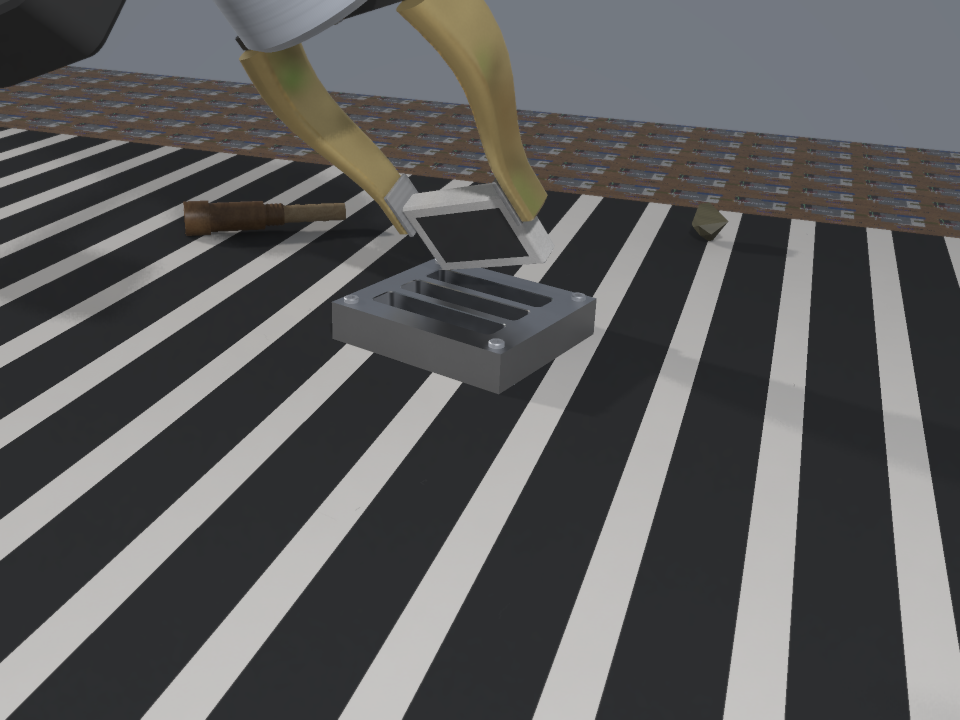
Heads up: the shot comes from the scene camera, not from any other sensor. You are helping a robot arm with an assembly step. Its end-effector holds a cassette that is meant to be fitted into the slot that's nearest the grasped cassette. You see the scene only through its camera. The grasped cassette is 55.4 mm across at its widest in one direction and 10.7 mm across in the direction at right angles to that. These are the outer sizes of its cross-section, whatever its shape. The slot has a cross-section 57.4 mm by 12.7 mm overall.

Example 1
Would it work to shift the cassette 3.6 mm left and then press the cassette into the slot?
No. Tilt the cassette's tail end 30 deg right and 16 deg away from the camera, pivoting on its leading end. Then make that move, and slide it straight in.
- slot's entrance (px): x=488, y=287
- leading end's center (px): x=497, y=259
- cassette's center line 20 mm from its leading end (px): x=474, y=223
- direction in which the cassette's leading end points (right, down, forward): [0.48, 0.68, 0.55]
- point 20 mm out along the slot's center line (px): x=489, y=241
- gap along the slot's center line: 12.4 mm
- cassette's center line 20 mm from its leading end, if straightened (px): x=499, y=212
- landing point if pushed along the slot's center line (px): x=496, y=287
